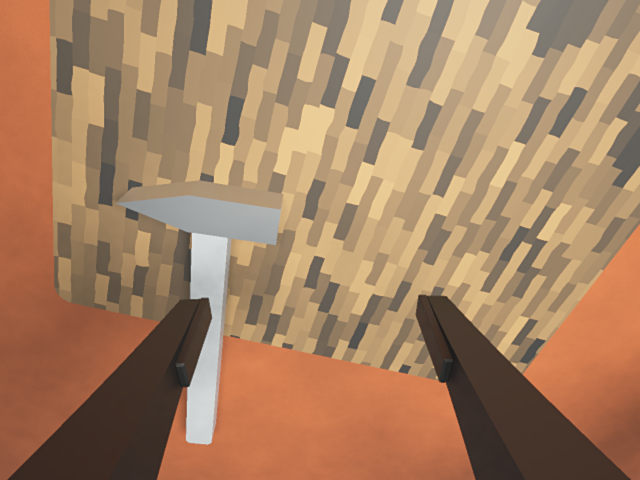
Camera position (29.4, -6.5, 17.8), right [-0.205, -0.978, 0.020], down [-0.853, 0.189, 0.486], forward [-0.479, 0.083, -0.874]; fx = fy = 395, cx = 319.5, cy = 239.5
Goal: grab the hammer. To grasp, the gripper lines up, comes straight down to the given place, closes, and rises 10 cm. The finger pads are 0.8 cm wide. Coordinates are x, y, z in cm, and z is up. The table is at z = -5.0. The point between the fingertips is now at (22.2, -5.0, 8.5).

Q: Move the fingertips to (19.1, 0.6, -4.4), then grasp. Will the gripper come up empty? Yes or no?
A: No

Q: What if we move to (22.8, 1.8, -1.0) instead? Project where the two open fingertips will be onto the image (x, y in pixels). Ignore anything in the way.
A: (120, 204) and (240, 203)

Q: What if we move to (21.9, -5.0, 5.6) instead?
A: (231, 264) and (399, 262)
